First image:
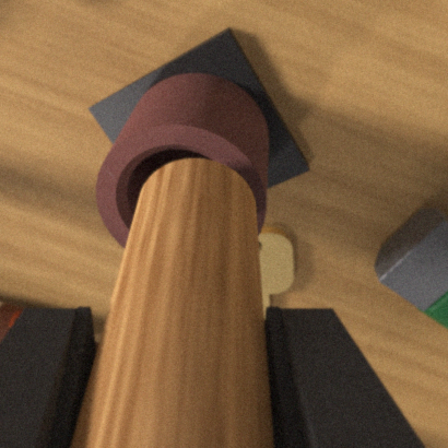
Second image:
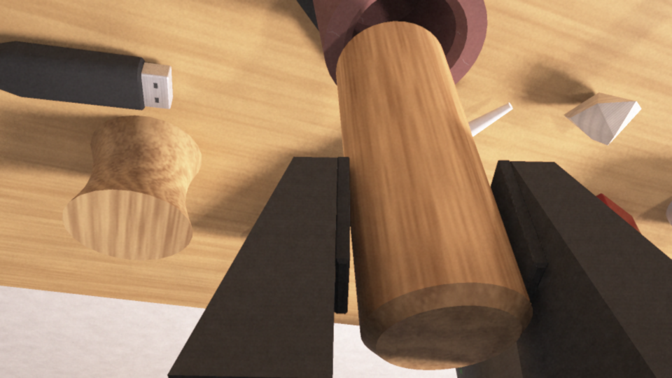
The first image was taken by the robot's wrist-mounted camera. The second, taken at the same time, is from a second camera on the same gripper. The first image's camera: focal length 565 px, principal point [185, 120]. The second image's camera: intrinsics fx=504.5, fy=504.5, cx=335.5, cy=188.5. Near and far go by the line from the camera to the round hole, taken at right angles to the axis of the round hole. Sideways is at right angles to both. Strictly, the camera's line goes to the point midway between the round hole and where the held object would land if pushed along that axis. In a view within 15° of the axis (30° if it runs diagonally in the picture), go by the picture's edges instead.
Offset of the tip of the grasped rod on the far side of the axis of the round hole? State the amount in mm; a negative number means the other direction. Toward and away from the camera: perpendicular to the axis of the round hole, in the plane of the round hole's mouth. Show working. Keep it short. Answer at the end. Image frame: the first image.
The first image: tip at [197, 204], round hole at [179, 203]
The second image: tip at [389, 65], round hole at [405, 44]
Let g be the gap along the axis, d the offset away from the first image's camera, and s the offset to the right in the first image
s ≈ 3.7 mm
In the first image it looks -0.7 mm out along the axis: 0.56 g + 0.83 d - 0.02 s = -0.7
In the second image it looks 2.8 mm out along the axis: 0.58 g - 0.65 d - 0.49 s = 2.8
Solving: g = 4.0 mm, d = -3.5 mm
So: -3.5
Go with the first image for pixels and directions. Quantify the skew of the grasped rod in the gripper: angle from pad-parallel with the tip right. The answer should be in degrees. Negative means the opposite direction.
4
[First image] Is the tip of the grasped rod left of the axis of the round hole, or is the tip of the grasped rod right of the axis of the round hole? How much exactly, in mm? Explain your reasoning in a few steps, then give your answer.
Tip at [197, 204], round hole at [179, 203]
Gap along the axis ≈ 4.0 mm
Pushed straight in, it lands at [199, 194]
Its miss has a component of 17.5 px right
Scale that way ≈ 4.74 px/mm
Offset = 17.5 / 4.74 = 3.7 mm
So: 3.7 mm right
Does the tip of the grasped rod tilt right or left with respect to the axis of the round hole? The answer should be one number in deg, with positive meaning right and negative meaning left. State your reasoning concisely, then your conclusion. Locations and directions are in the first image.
Tip at [197, 204]
50 mm back along its center line: [175, 428]
If it were straight, that would be at [145, 424]
The difference has a component of 29.8 px right
At about 8.13 px/mm, that's 29.8 / 8.13 = 3.7 mm
Its rear end leans asin(3.7 / 50) = 4° that way, so its tip points left
So: -4
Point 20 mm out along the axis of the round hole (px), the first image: [162, 263]
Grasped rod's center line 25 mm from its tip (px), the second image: [405, 143]
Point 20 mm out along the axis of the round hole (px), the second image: [428, 100]
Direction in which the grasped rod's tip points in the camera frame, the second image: [-0.05, -0.75, 0.66]
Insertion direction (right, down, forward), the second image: [-0.13, -0.74, 0.66]
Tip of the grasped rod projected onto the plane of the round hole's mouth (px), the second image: [385, 55]
